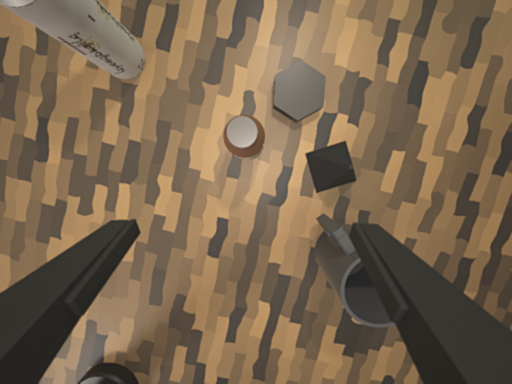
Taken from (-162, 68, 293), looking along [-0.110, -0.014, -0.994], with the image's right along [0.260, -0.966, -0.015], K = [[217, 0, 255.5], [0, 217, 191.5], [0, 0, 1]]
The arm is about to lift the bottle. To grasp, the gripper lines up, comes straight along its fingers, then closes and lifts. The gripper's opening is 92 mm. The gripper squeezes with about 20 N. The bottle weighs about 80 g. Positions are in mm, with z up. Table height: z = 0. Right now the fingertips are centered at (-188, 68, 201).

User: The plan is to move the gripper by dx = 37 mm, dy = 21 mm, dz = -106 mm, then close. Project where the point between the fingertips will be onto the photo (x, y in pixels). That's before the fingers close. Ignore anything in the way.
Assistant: (240, 151)

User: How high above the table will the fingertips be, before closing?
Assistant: 95 mm

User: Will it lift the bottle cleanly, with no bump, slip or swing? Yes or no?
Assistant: No

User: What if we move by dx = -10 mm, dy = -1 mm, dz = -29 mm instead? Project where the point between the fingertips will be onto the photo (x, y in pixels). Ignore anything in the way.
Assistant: (243, 230)

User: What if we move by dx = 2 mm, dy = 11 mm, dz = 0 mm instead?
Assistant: (219, 216)

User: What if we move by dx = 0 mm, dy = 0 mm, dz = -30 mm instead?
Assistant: (247, 213)
